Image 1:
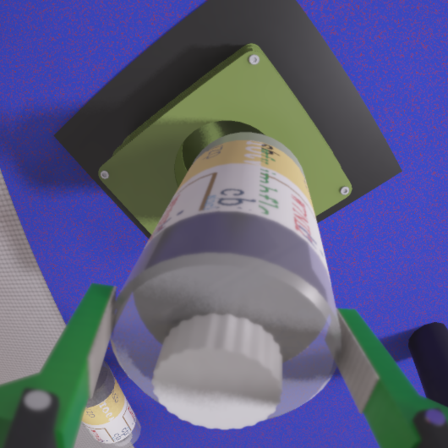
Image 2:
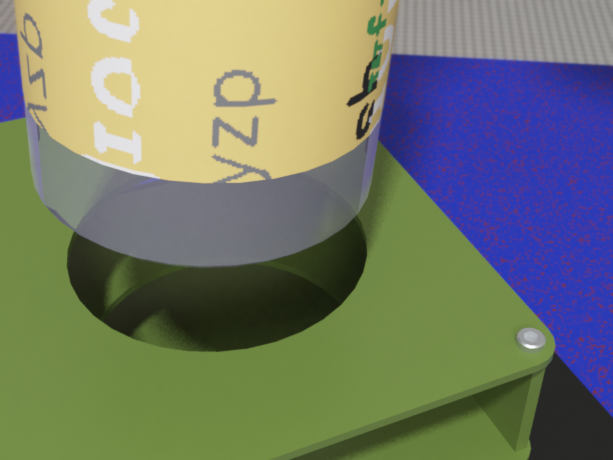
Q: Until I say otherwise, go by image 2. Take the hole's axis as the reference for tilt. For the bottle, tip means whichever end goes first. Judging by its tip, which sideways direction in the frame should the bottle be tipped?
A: Right

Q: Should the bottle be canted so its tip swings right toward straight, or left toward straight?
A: Right

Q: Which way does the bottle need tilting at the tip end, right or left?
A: Right

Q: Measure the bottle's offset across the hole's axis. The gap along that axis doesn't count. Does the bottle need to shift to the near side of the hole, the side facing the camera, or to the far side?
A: far

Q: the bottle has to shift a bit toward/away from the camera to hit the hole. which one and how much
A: away, 11.4 mm

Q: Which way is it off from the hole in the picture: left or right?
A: Left
